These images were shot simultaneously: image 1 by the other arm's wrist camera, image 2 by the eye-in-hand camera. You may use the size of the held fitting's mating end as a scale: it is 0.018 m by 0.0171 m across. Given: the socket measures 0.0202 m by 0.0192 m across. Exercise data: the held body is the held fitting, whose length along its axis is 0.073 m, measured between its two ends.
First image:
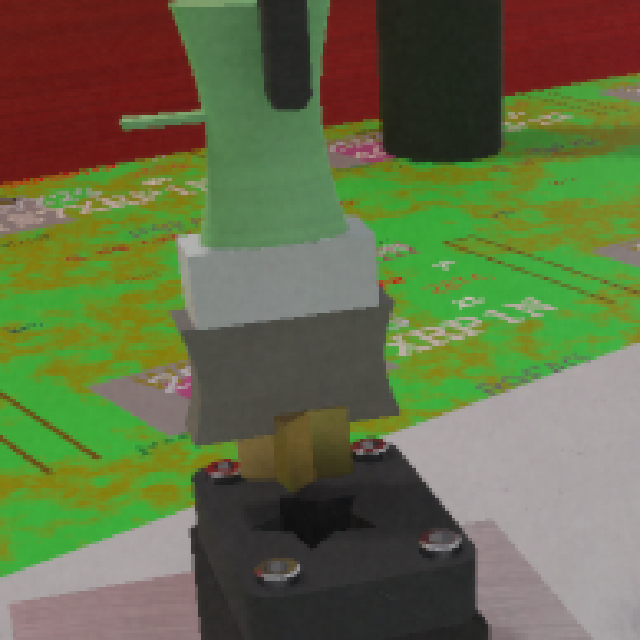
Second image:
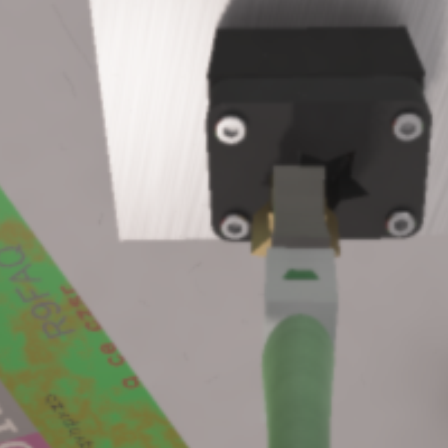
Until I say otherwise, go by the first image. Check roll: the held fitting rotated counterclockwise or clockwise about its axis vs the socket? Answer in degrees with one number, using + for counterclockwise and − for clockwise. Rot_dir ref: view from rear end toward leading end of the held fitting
-2
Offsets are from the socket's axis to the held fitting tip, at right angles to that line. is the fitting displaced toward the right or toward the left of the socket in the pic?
toward the left
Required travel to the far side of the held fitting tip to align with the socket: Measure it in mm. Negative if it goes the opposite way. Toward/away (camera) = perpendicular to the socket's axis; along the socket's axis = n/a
-6.4
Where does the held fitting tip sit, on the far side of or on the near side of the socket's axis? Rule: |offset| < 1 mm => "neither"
Far side
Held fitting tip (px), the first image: (298, 469)
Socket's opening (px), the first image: (315, 518)
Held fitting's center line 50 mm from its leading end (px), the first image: (267, 160)
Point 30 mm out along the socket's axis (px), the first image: (304, 341)
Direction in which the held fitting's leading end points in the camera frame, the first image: [0.02, 0.89, 0.46]
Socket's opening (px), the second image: (325, 183)
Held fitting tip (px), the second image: (295, 203)
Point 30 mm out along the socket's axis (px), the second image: (336, 287)
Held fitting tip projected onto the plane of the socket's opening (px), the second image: (294, 186)
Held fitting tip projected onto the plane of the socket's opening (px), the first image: (300, 501)
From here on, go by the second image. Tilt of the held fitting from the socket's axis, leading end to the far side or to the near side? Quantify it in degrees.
Near side, 2 degrees
